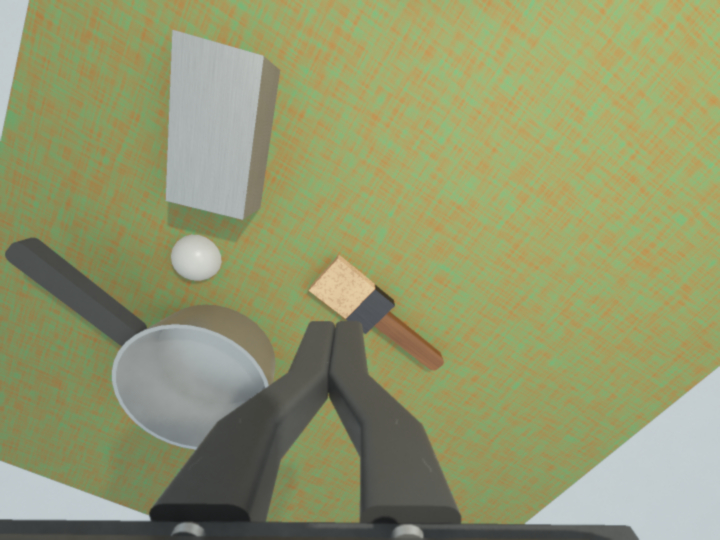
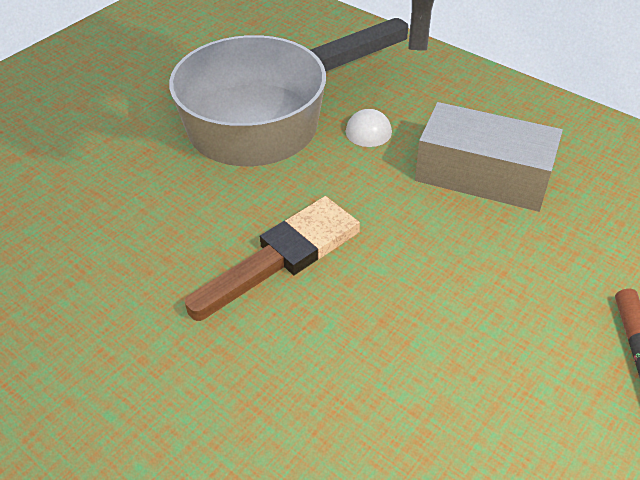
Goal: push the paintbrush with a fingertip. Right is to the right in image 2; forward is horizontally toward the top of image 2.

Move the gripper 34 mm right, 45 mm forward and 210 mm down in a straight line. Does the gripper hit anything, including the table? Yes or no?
Yes
